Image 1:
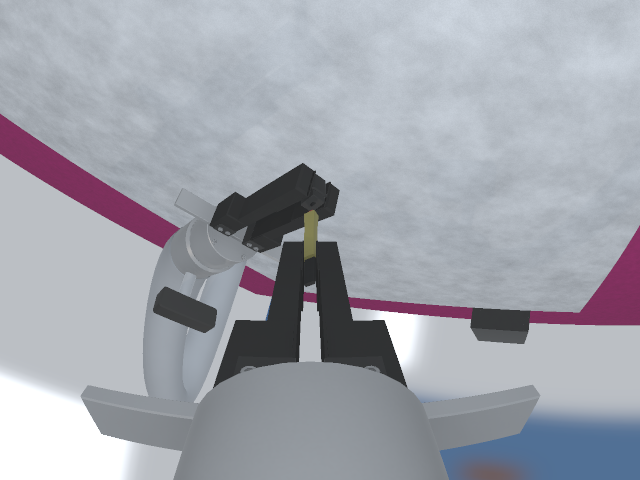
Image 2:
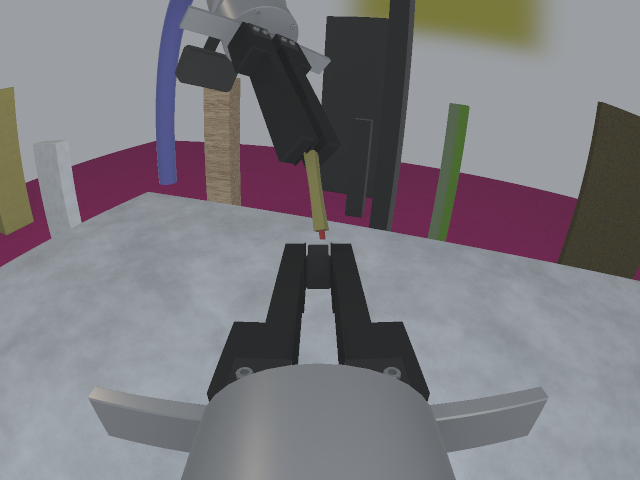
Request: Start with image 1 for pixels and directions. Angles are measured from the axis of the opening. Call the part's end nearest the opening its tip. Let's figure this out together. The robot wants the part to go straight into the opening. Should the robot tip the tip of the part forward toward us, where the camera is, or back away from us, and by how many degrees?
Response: Forward toward us, 10 degrees.
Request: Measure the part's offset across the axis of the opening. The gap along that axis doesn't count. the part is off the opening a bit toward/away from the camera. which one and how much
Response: away, 4.4 mm
